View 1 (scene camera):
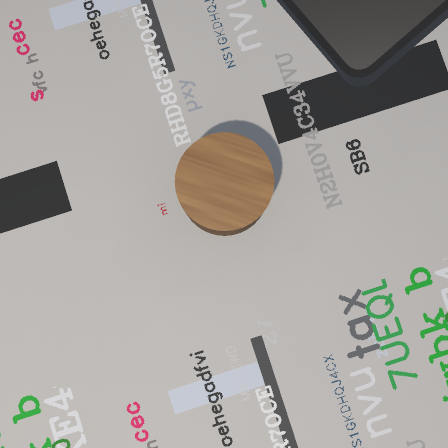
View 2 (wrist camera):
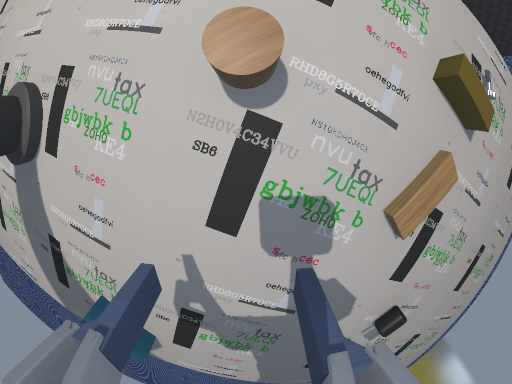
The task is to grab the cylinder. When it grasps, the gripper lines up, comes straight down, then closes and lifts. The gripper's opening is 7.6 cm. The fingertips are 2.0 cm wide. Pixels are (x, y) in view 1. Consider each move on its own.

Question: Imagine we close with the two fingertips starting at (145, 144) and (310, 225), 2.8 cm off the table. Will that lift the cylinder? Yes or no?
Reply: Yes

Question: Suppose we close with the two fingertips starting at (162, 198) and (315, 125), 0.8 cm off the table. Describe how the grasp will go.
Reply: It's held firmly, and lifts cleanly.

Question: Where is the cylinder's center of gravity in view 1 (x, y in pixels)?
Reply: (224, 187)

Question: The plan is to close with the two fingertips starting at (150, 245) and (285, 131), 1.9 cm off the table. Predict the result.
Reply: It's held firmly, and lifts cleanly.

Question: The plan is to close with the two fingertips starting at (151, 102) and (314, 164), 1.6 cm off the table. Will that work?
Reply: No

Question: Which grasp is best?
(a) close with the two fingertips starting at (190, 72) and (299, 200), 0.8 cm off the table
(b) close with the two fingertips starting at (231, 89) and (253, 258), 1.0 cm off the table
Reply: (b)

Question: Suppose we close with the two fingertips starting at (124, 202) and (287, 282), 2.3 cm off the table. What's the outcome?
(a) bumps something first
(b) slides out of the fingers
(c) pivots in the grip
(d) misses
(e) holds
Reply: b

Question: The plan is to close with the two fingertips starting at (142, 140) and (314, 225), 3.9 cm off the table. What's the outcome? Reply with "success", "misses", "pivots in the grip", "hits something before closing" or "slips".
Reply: misses

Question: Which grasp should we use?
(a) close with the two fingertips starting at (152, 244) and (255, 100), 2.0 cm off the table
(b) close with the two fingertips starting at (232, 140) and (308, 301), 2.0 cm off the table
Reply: (a)

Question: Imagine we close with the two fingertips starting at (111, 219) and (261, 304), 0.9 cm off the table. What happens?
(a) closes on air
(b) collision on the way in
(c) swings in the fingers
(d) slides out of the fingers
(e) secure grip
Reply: a

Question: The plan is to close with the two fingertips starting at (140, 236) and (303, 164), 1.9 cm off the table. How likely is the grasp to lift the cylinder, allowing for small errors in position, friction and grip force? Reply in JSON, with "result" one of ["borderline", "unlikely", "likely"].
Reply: {"result": "likely"}
